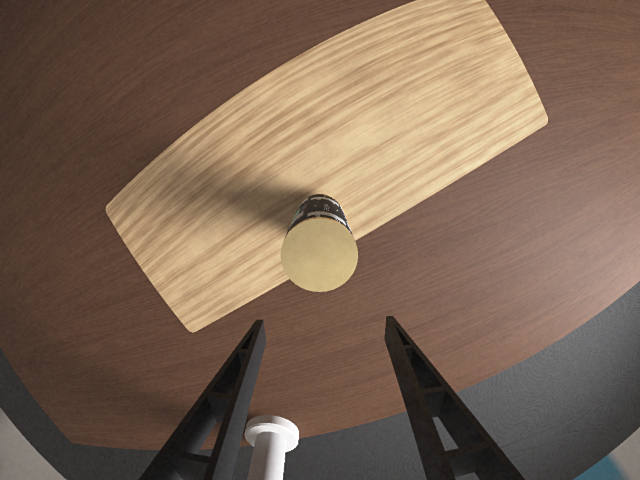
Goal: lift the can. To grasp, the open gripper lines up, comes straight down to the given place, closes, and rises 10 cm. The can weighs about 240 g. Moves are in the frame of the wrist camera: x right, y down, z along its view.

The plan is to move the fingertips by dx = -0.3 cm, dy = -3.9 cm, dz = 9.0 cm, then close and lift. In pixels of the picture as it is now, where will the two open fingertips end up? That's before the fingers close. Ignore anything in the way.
[281, 249] and [358, 247]

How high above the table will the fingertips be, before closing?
10.0 cm

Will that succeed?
Yes.
